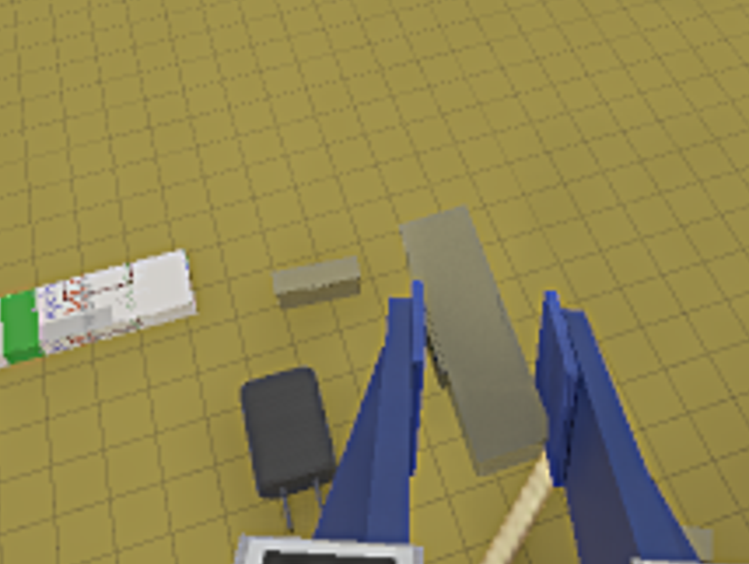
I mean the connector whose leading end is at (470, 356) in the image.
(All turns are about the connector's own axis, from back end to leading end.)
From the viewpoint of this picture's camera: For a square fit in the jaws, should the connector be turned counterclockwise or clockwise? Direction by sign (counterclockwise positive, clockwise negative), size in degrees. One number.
-21
